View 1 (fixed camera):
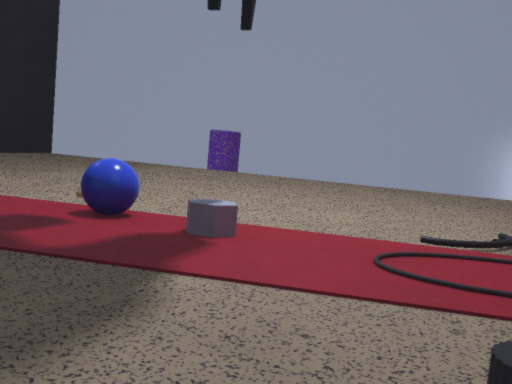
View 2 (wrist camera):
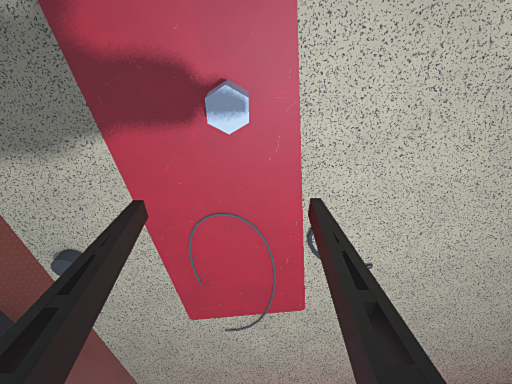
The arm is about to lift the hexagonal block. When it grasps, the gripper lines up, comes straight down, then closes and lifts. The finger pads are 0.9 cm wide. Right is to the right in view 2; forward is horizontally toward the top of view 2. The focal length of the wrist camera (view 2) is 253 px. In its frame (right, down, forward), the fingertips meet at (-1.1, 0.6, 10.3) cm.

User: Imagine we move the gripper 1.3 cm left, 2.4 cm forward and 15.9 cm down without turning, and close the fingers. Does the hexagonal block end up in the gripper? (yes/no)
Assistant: no

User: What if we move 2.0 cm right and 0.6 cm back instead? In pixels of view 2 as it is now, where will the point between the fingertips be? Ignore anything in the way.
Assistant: (275, 217)

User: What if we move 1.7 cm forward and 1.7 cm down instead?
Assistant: (228, 150)

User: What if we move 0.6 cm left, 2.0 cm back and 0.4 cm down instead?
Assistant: (217, 237)

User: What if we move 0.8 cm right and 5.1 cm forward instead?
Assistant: (244, 69)

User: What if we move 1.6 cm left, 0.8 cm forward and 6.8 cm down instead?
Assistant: (208, 129)

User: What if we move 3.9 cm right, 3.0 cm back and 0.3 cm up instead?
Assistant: (315, 262)

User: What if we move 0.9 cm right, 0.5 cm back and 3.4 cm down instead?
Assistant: (249, 177)

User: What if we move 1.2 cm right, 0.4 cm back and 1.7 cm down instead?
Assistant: (256, 193)
